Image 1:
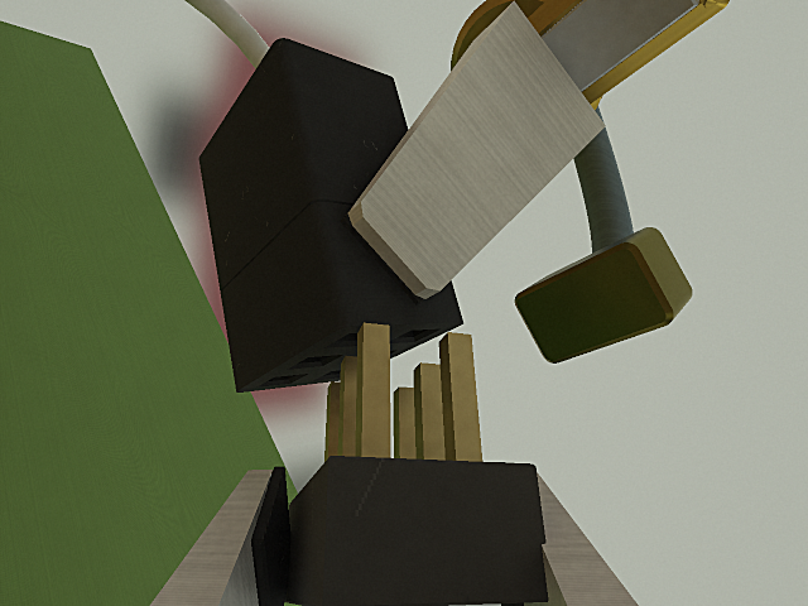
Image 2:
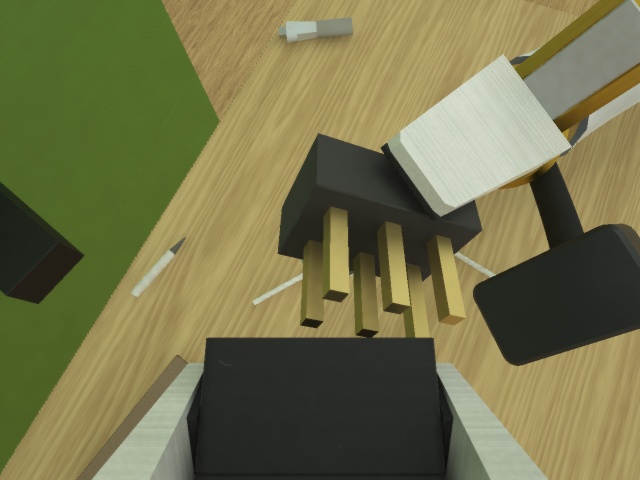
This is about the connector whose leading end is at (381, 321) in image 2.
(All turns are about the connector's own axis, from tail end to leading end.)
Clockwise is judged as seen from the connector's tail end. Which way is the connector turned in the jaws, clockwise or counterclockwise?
Clockwise
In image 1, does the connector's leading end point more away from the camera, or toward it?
Away
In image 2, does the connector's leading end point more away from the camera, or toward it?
Toward
